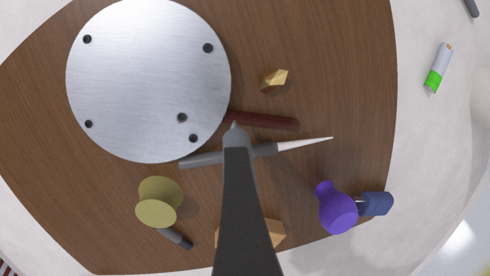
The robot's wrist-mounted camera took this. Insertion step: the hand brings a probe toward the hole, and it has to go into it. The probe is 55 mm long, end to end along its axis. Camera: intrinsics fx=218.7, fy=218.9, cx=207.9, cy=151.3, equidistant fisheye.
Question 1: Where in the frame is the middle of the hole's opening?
(181, 118)
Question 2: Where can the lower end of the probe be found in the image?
(234, 120)
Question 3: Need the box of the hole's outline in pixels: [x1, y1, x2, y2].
[176, 113, 187, 123]
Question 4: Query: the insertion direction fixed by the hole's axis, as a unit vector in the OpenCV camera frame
[0.00, -0.51, 0.86]
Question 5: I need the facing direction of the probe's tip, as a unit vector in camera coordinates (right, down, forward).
[0.04, -0.67, 0.74]
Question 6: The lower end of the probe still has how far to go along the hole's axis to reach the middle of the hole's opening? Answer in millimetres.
6 mm
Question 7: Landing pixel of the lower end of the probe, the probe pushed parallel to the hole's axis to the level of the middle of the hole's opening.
(233, 116)
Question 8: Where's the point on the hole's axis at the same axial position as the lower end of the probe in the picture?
(180, 122)
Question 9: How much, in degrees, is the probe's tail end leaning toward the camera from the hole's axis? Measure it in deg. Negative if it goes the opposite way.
-11
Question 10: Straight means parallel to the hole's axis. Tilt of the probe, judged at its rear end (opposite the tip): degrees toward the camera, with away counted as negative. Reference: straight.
-11°
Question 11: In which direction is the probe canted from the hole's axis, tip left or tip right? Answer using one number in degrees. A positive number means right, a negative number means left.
2
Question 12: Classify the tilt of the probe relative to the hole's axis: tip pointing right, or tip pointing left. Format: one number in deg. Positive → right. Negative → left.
2
